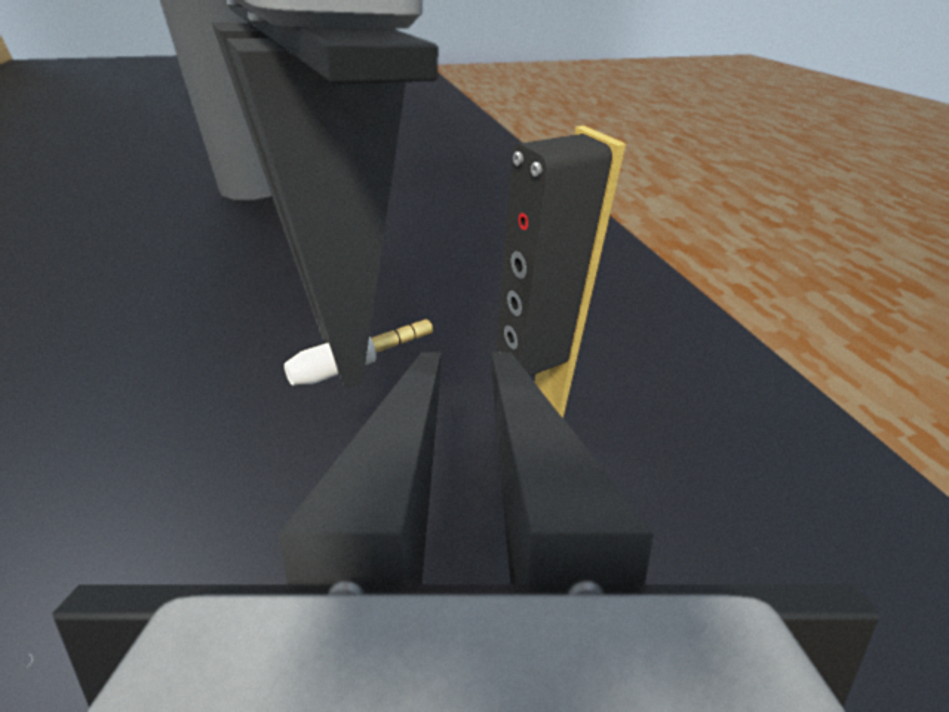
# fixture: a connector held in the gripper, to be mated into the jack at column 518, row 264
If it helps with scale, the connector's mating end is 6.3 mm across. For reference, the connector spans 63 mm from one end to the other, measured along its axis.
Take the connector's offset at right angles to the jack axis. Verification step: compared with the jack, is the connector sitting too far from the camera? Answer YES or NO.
YES
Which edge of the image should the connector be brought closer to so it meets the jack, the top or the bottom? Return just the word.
top
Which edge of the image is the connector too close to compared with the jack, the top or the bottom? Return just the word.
bottom
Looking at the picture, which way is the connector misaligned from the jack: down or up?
Down
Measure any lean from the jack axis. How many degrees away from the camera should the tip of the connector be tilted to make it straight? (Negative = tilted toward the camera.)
-9.8°
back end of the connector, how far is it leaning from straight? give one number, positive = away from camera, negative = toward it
-9.8°
